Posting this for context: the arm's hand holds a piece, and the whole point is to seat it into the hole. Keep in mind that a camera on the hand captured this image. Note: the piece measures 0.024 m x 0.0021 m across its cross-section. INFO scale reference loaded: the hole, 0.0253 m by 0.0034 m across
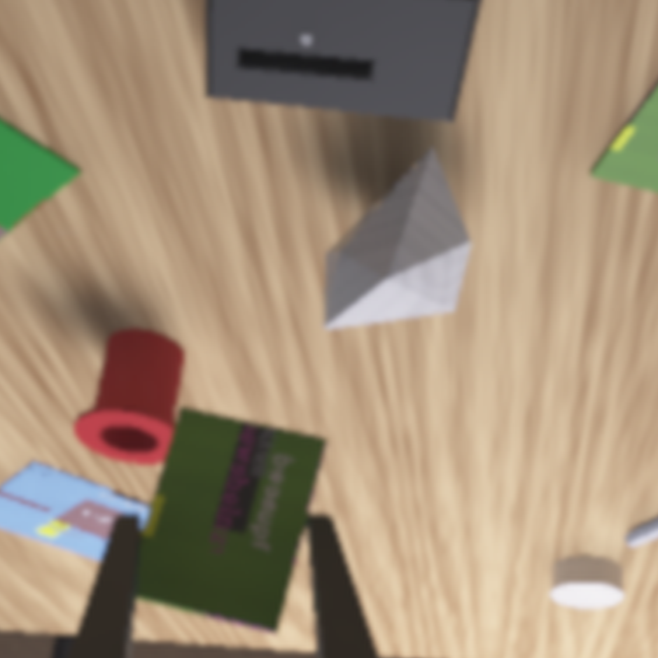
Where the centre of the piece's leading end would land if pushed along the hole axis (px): [299, 122]
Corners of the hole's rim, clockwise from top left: [238, 49], [372, 61], [369, 78], [238, 65]
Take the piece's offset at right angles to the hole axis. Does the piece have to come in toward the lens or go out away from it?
in
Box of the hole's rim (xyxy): [238, 49, 372, 78]
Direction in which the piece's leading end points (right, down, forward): [0.26, -0.92, 0.30]
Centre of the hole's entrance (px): [304, 63]
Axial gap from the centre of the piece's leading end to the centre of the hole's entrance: 78 mm
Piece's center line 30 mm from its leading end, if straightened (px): [229, 585]
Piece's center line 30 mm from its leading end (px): [203, 602]
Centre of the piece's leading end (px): [253, 423]
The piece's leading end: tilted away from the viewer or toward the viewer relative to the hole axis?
Toward
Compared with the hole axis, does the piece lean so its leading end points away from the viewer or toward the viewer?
Toward
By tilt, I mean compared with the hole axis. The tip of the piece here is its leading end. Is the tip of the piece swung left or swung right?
It's swung right.
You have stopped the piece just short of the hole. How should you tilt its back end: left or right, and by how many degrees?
Right, 7°
